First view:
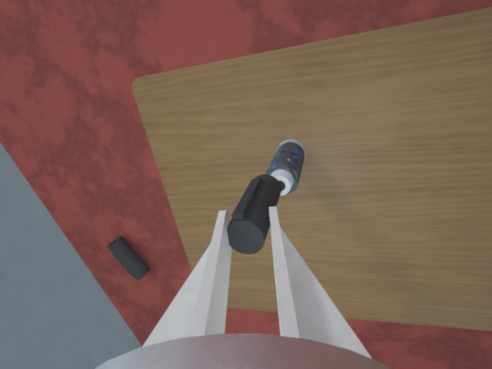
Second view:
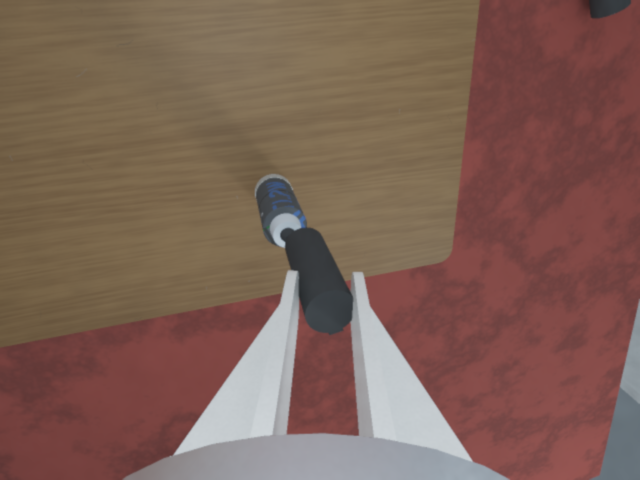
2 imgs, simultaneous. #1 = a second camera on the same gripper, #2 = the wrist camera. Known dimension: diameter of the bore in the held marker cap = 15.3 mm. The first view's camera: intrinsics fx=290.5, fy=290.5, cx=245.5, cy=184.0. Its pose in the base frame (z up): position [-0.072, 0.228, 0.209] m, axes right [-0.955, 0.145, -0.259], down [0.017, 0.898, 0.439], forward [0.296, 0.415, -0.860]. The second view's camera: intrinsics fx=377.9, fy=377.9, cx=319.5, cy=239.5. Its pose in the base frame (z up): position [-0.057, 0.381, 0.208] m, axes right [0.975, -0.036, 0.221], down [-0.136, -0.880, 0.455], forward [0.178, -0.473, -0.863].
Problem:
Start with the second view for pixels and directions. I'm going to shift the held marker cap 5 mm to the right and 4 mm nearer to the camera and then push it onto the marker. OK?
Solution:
No. That move goes the wrong way. Move the held marker cap 5 mm to the left and 4 mm nearer to the camera. Then guide it straight on.

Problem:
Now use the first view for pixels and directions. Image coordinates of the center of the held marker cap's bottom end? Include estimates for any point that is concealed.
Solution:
[266, 188]

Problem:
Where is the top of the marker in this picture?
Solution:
[278, 189]

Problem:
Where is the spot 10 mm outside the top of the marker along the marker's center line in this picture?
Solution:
[275, 197]

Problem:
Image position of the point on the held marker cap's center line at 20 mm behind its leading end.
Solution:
[258, 205]

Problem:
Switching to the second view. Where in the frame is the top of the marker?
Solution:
[289, 239]

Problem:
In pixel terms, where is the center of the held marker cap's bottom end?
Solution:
[304, 244]

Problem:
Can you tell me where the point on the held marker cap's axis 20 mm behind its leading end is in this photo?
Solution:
[313, 268]

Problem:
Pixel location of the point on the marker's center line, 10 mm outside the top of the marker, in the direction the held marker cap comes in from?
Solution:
[293, 250]

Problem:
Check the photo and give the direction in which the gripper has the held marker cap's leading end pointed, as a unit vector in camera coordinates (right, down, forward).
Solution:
[-0.22, -0.45, 0.86]

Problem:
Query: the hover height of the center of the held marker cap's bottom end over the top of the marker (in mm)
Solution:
2 mm

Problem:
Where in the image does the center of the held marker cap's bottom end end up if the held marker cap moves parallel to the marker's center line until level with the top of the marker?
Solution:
[303, 242]

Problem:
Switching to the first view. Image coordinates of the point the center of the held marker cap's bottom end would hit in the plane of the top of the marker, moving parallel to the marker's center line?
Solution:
[267, 186]
